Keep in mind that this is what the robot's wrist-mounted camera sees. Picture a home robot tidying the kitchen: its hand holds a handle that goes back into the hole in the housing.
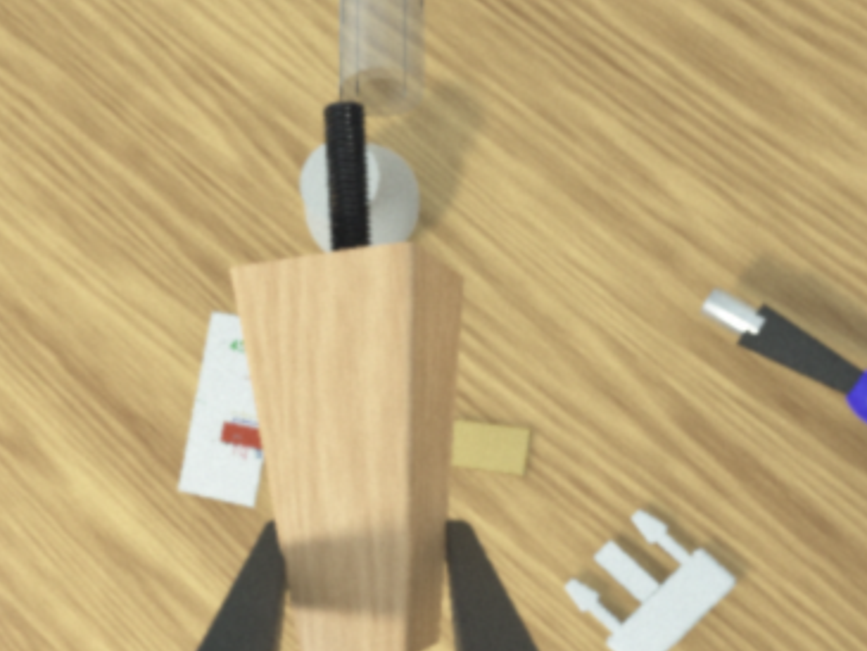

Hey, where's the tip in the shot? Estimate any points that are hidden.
x=344, y=108
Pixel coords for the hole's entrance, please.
x=381, y=93
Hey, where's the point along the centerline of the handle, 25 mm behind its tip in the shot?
x=353, y=291
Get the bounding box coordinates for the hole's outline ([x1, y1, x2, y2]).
[356, 78, 406, 107]
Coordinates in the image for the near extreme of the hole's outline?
x=382, y=78
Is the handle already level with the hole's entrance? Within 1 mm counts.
yes
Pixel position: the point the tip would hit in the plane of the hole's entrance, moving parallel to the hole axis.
x=344, y=104
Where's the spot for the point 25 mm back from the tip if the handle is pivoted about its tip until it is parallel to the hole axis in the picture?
x=342, y=280
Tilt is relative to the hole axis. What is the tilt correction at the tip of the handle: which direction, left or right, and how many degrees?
Right, 3°
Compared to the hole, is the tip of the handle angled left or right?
Left.
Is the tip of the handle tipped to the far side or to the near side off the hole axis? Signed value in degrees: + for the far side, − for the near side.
-11
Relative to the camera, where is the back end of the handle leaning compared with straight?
Away from the camera
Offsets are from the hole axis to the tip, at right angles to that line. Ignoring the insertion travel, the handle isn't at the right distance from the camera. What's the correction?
Bring it closer to the camera.
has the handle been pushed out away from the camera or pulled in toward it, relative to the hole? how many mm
pushed out away from the camera, 3 mm
